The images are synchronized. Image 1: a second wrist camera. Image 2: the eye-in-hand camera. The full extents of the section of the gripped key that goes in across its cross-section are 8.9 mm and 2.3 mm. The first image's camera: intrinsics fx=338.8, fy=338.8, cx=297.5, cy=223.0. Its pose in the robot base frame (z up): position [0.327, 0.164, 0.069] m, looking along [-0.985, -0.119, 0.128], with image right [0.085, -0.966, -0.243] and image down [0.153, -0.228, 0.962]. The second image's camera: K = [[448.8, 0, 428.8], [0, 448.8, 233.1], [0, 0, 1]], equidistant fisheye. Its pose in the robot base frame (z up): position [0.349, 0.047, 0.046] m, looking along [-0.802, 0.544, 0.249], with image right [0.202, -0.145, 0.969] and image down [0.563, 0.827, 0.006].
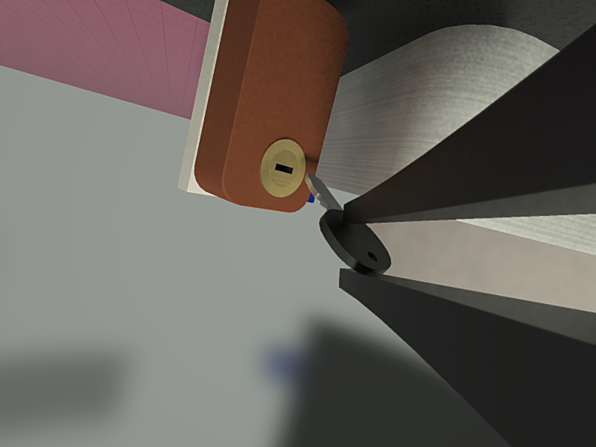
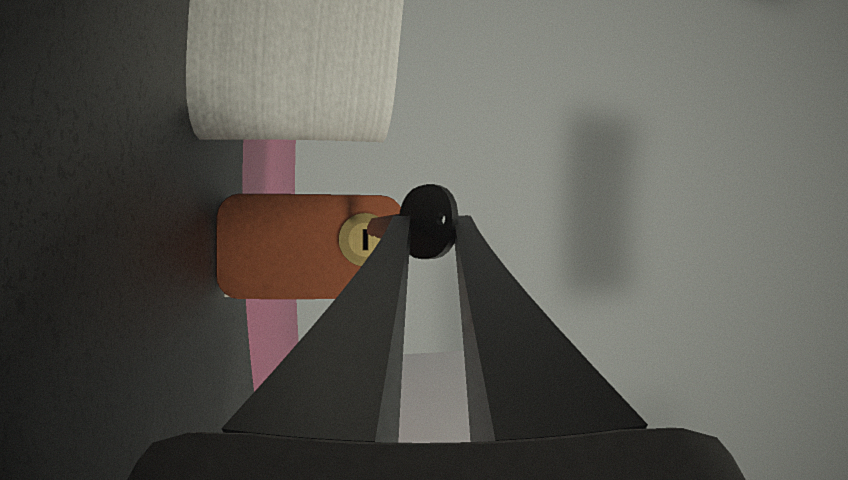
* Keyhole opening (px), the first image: [284, 168]
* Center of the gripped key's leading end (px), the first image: [308, 175]
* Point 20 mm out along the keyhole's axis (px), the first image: [319, 177]
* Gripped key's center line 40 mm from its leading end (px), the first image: [366, 256]
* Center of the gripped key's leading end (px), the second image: [369, 229]
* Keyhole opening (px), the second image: [365, 239]
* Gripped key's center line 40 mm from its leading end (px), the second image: [440, 220]
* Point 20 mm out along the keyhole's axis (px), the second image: [371, 237]
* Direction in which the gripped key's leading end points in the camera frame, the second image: [-0.72, 0.08, 0.69]
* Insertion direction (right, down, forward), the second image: [-0.25, 0.06, 0.97]
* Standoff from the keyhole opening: 11 mm
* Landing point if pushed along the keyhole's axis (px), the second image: [366, 231]
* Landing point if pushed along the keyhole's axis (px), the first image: [290, 171]

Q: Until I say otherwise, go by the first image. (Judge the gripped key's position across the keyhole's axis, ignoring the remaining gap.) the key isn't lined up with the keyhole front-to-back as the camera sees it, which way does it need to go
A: forward, toward the camera

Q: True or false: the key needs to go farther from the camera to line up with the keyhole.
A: False

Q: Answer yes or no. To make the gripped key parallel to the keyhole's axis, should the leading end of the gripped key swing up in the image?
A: No

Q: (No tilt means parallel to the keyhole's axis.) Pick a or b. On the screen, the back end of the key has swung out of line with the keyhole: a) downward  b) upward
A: a

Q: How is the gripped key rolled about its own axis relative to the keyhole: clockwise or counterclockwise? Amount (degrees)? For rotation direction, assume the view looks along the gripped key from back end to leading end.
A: 0.0 deg

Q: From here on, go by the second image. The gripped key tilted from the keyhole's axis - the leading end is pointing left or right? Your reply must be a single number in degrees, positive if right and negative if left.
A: -31.6

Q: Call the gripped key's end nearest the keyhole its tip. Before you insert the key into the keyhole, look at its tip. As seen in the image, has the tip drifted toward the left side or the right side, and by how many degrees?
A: The left side, 31.6 degrees
